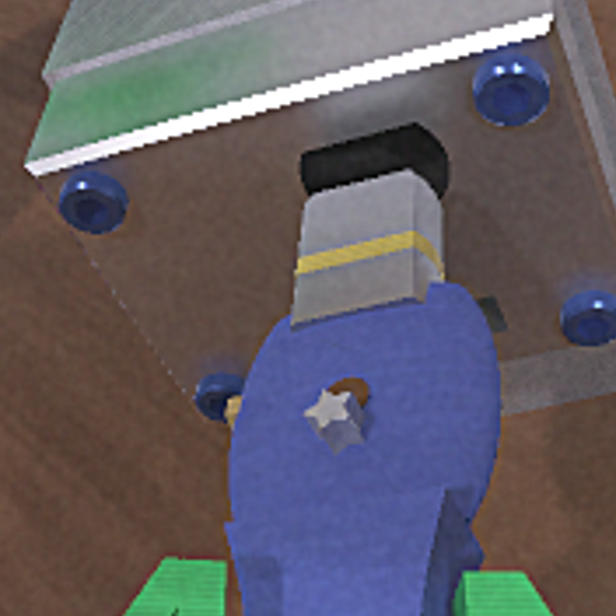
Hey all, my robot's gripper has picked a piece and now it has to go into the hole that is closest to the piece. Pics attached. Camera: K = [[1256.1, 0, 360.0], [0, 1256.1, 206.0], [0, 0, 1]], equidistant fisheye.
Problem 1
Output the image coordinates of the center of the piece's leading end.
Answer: (373, 206)
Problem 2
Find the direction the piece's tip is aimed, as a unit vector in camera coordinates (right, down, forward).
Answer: [0.04, -0.67, 0.75]
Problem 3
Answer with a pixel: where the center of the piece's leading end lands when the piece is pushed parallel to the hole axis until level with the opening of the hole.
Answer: (375, 169)
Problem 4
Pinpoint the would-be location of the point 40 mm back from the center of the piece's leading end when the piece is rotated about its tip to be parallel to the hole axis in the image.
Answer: (353, 589)
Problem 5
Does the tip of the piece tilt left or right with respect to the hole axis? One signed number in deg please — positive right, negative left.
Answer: 0
